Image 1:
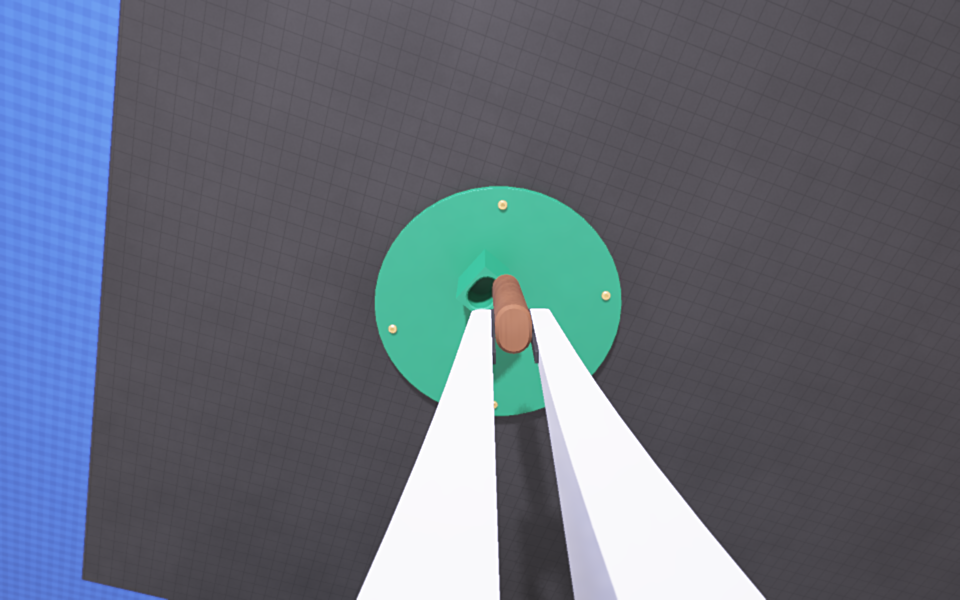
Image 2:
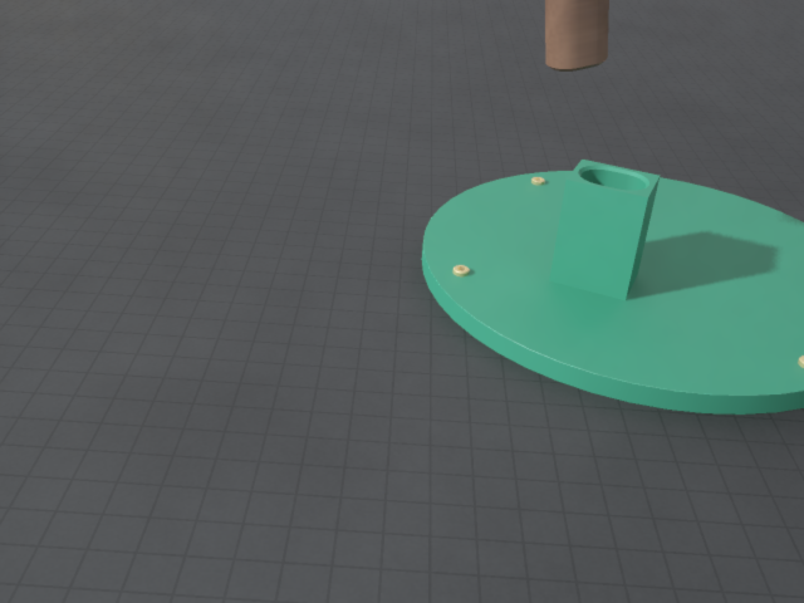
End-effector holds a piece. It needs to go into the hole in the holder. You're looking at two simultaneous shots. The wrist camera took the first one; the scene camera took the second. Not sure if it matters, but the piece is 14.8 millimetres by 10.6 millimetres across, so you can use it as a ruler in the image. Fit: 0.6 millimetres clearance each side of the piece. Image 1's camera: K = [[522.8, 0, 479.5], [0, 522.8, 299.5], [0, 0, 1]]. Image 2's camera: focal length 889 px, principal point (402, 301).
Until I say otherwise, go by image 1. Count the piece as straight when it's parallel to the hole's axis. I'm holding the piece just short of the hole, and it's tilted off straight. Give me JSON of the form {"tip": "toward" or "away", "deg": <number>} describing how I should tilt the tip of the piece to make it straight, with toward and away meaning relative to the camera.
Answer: {"tip": "toward", "deg": 10}

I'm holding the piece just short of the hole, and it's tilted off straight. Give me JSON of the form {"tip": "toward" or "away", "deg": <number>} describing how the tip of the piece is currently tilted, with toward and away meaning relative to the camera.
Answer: {"tip": "away", "deg": 10}

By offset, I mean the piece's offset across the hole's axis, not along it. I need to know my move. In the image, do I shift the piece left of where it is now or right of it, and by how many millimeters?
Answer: Left of it, 9 mm

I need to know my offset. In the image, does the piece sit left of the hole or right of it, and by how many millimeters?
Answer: Right of it, 9 mm

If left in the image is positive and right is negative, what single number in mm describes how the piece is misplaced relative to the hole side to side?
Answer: -9 mm

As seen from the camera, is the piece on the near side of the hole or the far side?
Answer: near

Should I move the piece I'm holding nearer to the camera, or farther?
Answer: I should move it farther.

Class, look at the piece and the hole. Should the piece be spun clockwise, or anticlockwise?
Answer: clockwise

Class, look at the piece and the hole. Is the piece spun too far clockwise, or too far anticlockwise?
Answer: anticlockwise

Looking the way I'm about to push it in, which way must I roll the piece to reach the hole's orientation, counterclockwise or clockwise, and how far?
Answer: Clockwise, 42°.
